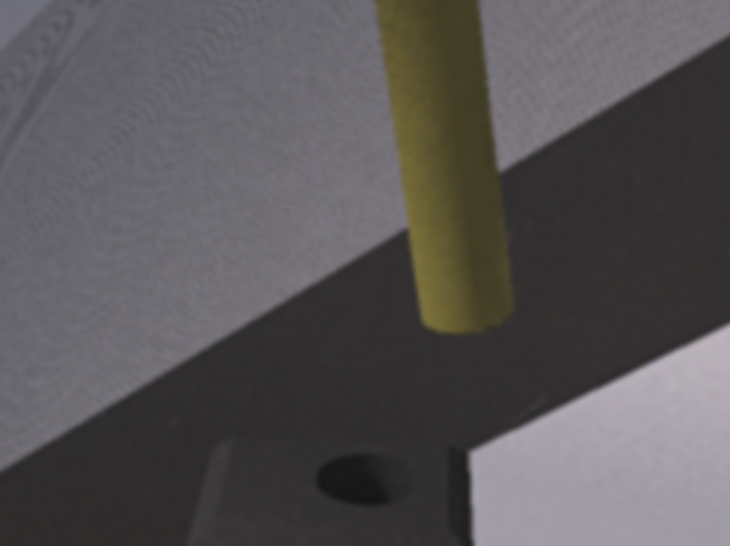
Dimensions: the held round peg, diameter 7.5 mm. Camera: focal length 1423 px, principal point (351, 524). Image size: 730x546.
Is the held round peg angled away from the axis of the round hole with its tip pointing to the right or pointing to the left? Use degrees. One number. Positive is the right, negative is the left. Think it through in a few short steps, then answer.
Tip at (468, 318)
20 mm back along its center line: (436, 74)
If it were straight, that would be at (482, 70)
The difference has a component of 45.6 px to the left
At about 13.38 px/mm, that's 45.6 / 13.38 = 3.4 mm
Its rear end leans asin(3.4 / 20) = 10° that way, so its tip points to the right
So: 10
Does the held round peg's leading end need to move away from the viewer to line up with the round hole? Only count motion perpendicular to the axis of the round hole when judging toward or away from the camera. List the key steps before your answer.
Tip at (468, 318), round hole at (368, 478)
Gap along the axis ≈ 13.9 mm
Pushed straight in, it lands at (460, 466)
Its miss has a component of 15.3 px away from the viewer
Scale that way ≈ 5.68 px/mm
Offset = 15.3 / 5.68 = 2.7 mm
So: no
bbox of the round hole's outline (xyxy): [315, 453, 420, 505]
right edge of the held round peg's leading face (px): (506, 313)
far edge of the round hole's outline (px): (370, 453)
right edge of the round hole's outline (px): (421, 480)
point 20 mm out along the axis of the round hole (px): (371, 257)
